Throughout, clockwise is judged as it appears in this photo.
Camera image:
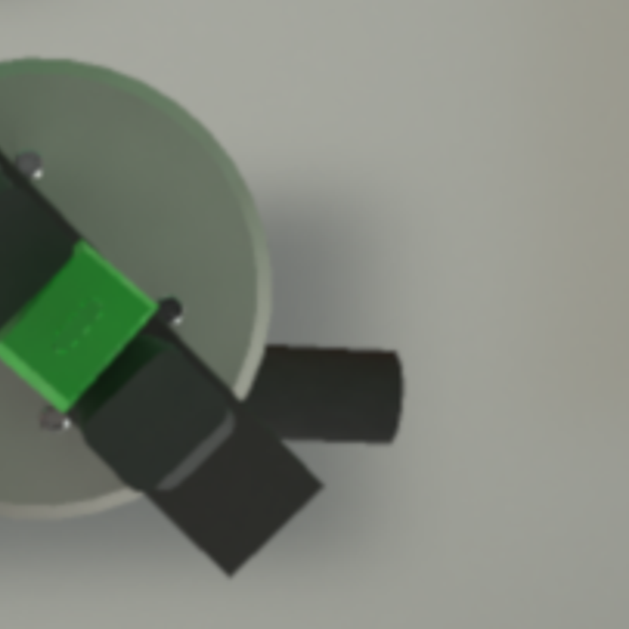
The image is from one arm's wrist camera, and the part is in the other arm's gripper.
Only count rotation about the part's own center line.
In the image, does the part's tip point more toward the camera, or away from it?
toward
